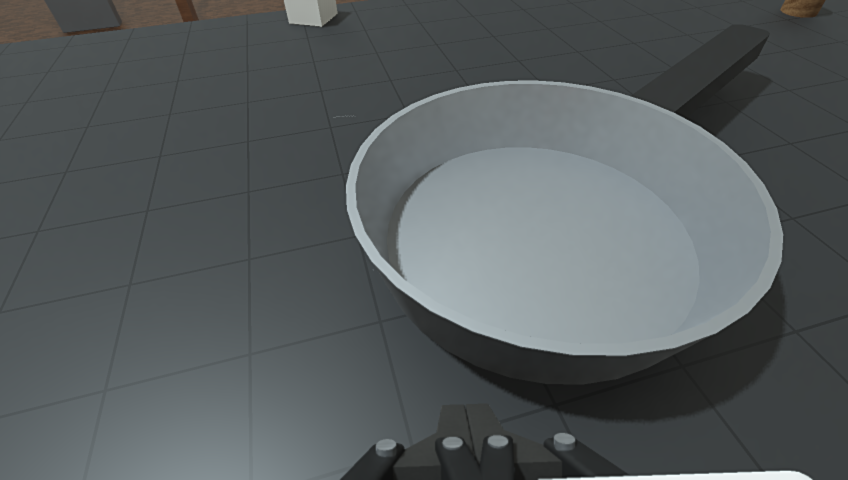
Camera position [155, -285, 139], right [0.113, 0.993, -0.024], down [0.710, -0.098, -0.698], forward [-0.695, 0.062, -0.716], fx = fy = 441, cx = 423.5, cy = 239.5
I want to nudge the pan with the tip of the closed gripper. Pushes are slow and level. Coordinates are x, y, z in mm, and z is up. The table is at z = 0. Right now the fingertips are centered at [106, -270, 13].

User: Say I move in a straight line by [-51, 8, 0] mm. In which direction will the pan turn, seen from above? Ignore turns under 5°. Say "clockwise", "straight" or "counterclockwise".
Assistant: clockwise
